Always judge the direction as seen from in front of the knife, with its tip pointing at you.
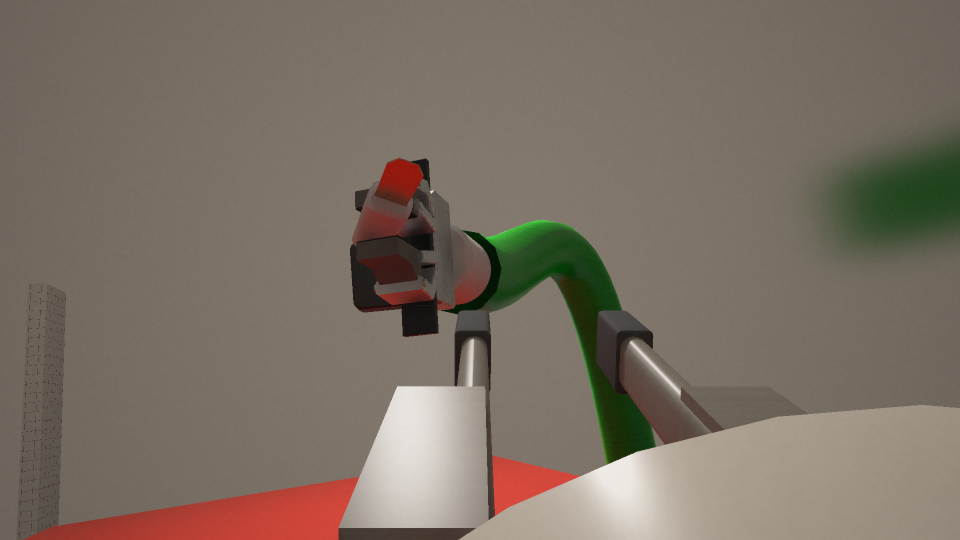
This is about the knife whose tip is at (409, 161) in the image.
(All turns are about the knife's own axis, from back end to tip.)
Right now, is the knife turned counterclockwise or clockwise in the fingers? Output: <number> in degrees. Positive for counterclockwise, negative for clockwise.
-18

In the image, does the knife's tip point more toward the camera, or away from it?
toward
